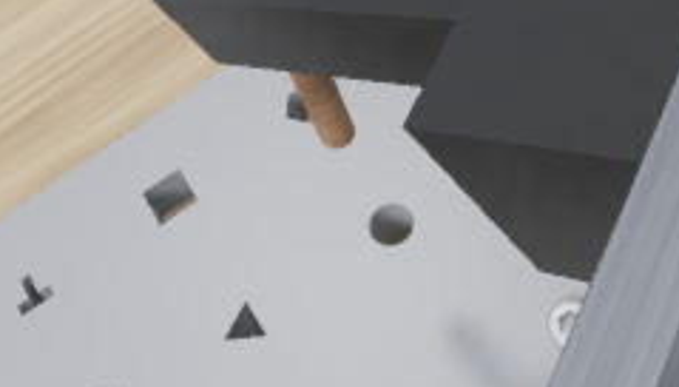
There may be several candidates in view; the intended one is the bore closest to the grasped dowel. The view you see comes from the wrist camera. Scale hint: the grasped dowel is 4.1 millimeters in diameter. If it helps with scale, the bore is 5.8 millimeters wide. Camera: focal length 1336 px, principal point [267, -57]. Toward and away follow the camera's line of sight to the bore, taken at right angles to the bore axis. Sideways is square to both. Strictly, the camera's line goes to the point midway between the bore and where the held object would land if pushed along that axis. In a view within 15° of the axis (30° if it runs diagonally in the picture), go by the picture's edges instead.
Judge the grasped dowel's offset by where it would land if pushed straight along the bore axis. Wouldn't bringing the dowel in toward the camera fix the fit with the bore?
No
